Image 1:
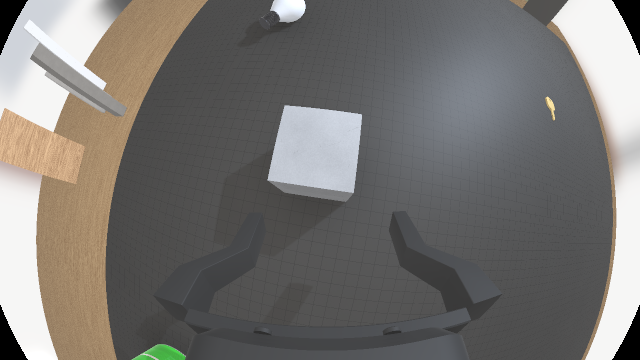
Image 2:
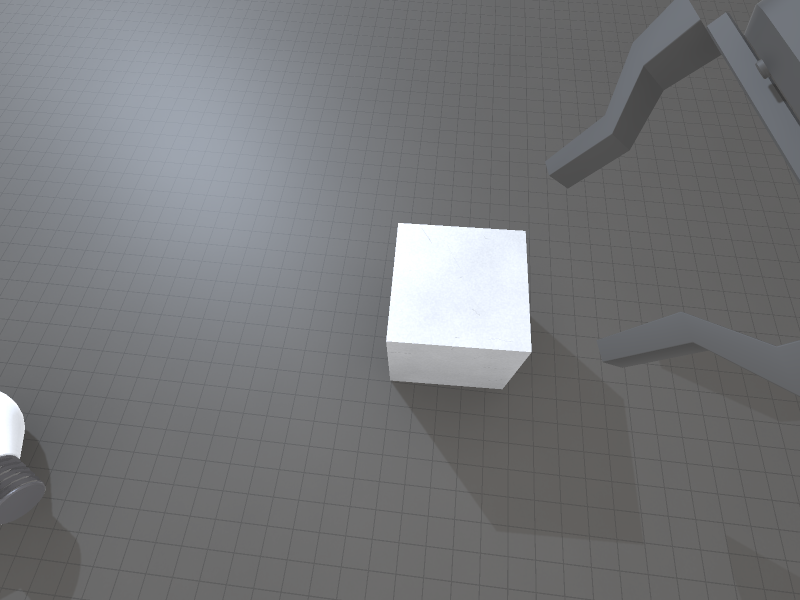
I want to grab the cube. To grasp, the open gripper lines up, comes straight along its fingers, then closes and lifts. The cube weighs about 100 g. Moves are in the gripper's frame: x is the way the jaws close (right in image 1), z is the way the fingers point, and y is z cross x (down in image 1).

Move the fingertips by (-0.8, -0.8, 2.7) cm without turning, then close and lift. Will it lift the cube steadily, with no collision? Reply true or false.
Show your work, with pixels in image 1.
Open fingertips: (261, 184) and (369, 183)
Their height above the table: 3.6 cm
Way in: clear.
The fingers overlap it by 1.4 cm from their tips.
Width at the pads: 4.9 cm
Once gripped, the pads press on it about 5° from head-on.
Weight: about 100 g
Center of mass: (318, 157)
The pads can hold that.
Answer: true

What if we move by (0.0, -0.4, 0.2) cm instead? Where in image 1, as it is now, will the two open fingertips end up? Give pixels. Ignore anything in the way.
(263, 214) and (391, 213)
